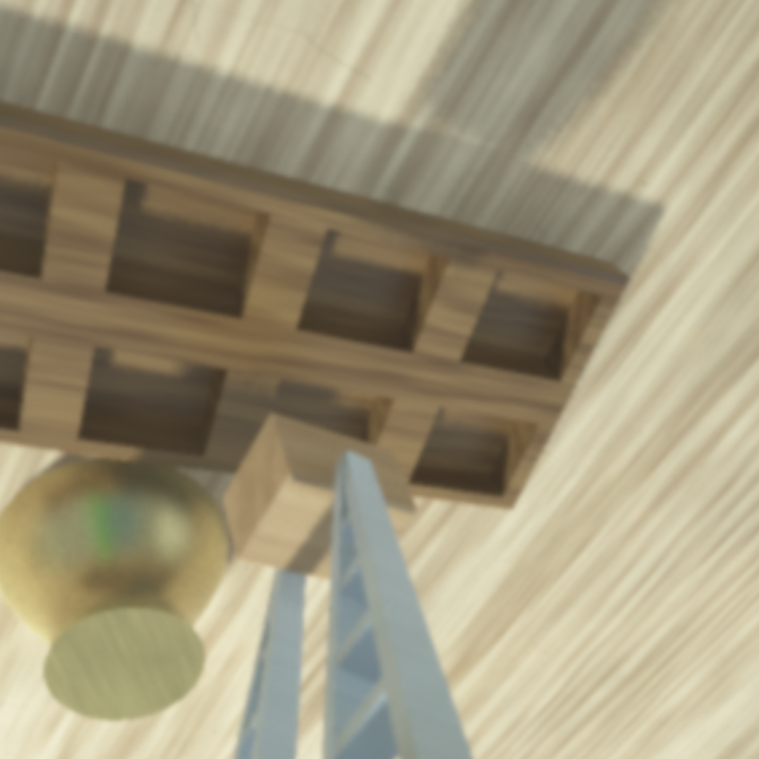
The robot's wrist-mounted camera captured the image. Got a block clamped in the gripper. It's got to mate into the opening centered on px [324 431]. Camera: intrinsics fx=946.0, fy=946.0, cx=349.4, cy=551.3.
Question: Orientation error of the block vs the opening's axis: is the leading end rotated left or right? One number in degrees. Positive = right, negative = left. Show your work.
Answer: Leading end at (306, 471)
20 mm back along its center line: (327, 533)
If it were straight, that would be at (329, 527)
The difference has a component of 3.5 px left
At about 4.97 px/mm, that's 3.5 / 4.97 = 0.7 mm
Its tail end leans asin(0.7 / 20) = 2° that way, so its leading end points right
So: 2

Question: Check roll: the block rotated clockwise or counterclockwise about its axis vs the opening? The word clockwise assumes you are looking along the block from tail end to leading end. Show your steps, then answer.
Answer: Across its leading end, its midline runs from (249, 455) to (360, 487)
Matched to the opening, that would run from (245, 463) to (365, 479)
So it's rolled about 10° clockwise
So: clockwise

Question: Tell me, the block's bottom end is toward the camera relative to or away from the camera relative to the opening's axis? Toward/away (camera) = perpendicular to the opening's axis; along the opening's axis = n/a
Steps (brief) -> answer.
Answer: Leading end at (306, 471), opening at (324, 431)
Gap along the axis ≈ 35.8 mm
Pushed straight in, it lands at (274, 389)
Its miss has a component of 57.6 px toward the camera
Scale that way ≈ 3.38 px/mm
Offset = 57.6 / 3.38 = 17.0 mm
So: toward
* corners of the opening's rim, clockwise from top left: (280, 378), (395, 398), (363, 478), (253, 463)
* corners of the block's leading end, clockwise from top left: (272, 414), (385, 450), (337, 521), (227, 493)
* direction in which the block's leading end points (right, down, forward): [-0.24, -0.68, 0.69]
